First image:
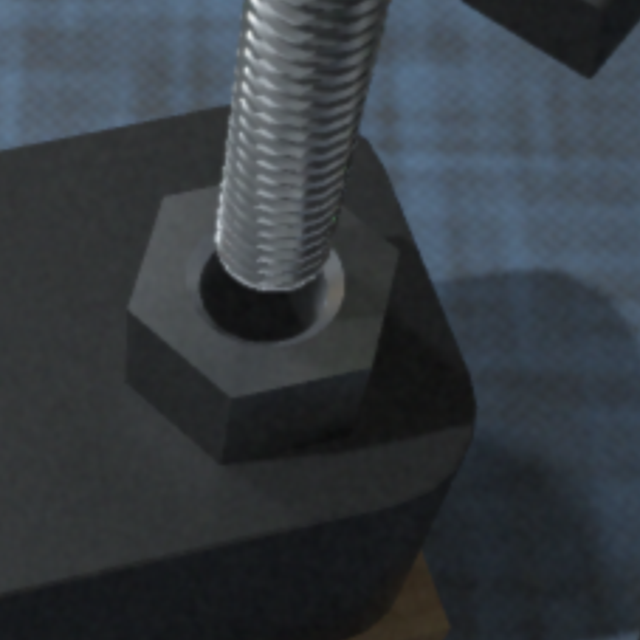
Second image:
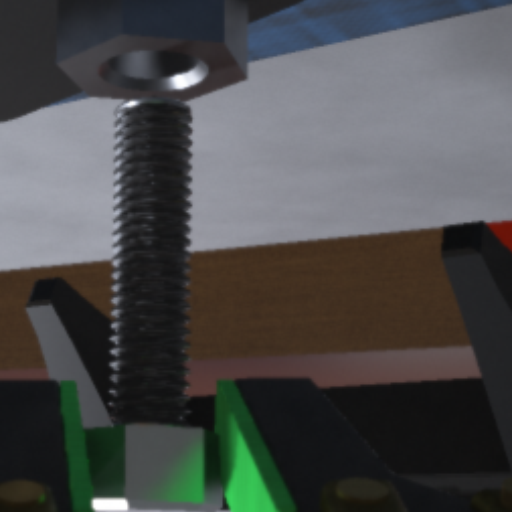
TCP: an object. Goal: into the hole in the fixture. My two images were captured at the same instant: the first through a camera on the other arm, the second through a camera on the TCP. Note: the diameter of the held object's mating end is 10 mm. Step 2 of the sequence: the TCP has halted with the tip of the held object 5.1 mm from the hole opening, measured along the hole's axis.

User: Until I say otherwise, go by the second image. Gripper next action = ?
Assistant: It's lined up and straight, so push it straight in.
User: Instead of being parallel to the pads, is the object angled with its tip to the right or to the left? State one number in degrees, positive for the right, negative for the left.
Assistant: 3
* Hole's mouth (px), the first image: (265, 279)
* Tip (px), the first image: (272, 245)
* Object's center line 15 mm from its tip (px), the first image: (294, 124)
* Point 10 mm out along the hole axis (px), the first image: (277, 207)
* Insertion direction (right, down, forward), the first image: [-0.01, 0.40, 0.92]
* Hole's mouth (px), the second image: (152, 71)
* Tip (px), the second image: (153, 109)
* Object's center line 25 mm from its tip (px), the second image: (151, 302)
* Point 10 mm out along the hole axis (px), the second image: (151, 146)
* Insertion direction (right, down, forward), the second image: [0.04, -0.97, 0.22]
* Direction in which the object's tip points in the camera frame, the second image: [0.04, -0.97, 0.22]
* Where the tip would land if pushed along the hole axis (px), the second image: (154, 71)
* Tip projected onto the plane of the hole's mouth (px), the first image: (266, 280)
